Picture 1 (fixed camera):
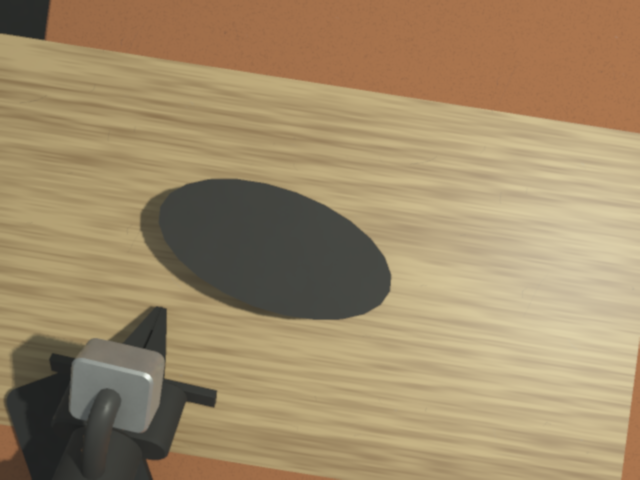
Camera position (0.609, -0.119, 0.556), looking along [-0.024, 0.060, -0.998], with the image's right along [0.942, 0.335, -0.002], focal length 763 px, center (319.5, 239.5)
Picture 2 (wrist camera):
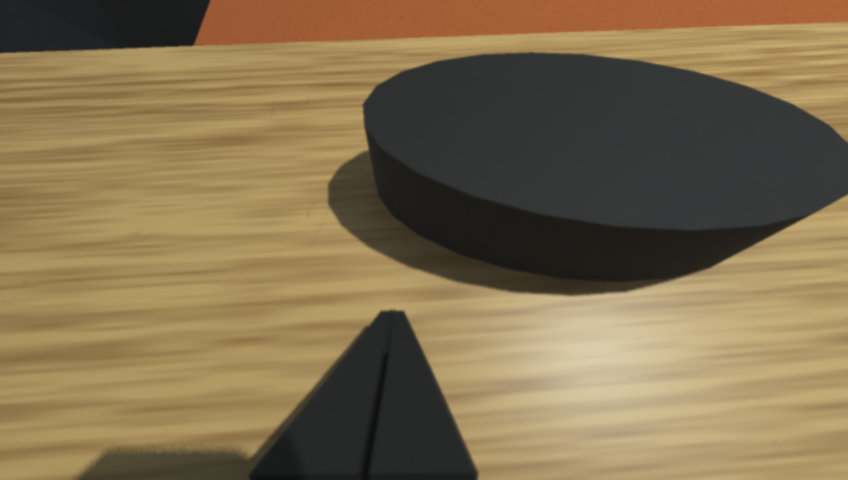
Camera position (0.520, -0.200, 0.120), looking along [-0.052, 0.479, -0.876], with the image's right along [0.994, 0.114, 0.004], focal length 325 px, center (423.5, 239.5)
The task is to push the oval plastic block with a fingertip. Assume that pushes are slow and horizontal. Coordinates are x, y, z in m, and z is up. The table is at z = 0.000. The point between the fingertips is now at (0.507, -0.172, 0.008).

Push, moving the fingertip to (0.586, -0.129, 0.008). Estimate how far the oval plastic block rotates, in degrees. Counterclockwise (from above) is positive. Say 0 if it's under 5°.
14

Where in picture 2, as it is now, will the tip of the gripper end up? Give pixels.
(609, 237)

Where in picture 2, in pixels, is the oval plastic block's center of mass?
(574, 164)

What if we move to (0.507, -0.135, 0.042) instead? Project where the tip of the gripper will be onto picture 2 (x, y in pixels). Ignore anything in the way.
(403, 173)

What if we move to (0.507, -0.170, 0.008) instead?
(393, 317)
